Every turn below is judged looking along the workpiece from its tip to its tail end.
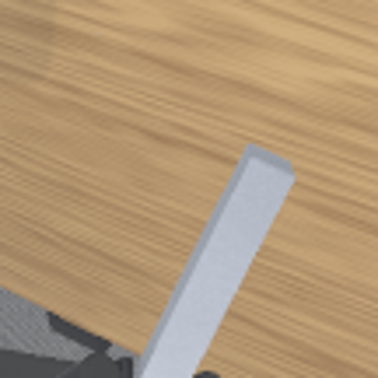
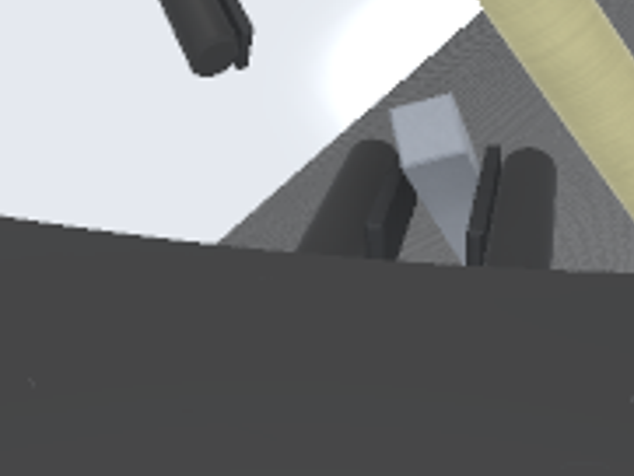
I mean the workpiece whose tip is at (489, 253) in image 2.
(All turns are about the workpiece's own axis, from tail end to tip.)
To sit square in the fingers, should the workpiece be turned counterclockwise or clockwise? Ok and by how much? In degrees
counterclockwise, 18°
